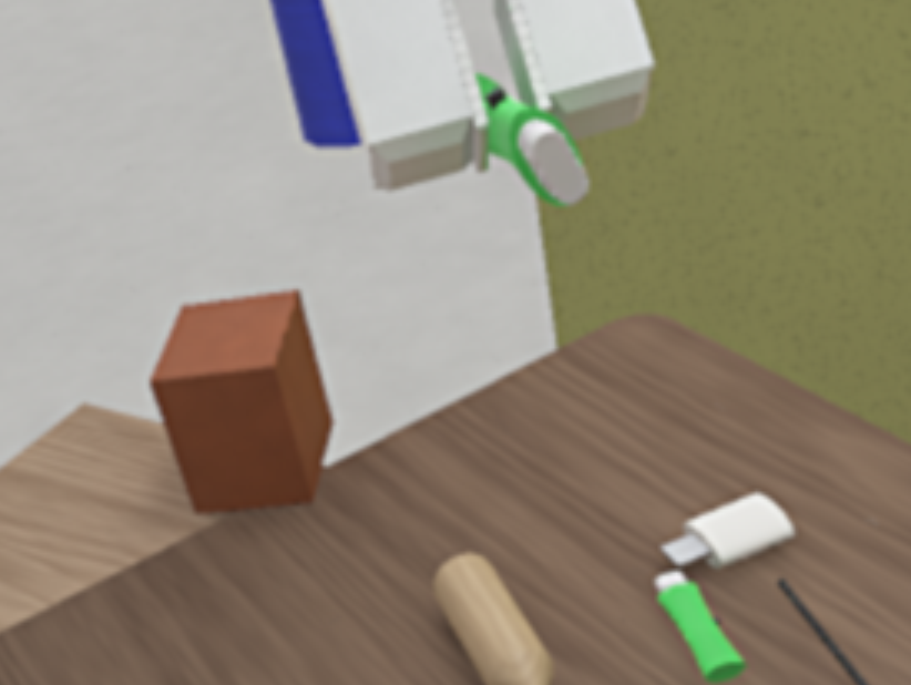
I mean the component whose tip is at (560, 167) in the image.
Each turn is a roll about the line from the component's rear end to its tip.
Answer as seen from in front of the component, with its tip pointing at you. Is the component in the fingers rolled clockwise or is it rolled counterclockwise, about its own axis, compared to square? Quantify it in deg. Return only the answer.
Counterclockwise, 21°
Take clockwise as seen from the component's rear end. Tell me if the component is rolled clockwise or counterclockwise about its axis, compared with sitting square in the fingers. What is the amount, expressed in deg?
Clockwise, 21°
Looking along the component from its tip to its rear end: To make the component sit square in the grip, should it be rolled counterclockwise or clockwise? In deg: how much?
Clockwise, 21°
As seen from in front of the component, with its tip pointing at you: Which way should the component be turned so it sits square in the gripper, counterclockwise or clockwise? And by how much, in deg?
Clockwise, 21°
